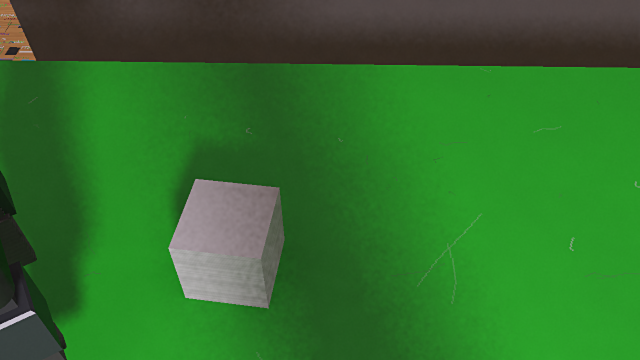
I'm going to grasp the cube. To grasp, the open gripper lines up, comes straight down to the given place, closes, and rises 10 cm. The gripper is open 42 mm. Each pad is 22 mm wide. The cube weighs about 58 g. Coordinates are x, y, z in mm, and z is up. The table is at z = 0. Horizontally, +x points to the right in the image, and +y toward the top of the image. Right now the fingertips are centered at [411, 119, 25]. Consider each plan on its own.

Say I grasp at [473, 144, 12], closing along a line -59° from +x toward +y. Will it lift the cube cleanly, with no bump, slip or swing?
No.

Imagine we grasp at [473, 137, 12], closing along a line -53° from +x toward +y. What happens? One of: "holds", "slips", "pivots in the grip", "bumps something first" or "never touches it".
slips

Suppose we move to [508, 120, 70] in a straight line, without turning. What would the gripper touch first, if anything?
Nothing
